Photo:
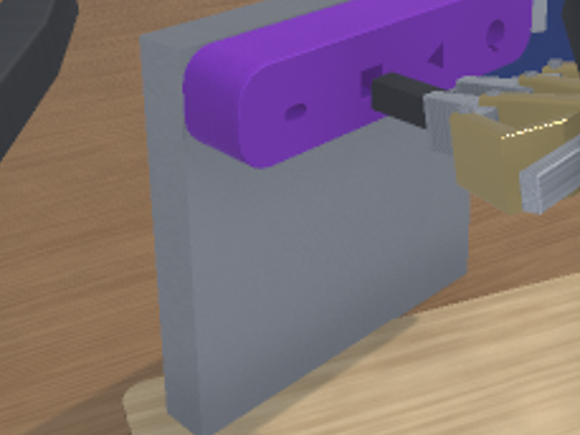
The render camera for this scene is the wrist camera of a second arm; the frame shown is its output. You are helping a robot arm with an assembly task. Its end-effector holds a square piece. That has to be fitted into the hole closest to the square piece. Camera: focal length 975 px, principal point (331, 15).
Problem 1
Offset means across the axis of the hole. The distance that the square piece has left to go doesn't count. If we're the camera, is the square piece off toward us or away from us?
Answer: away from us
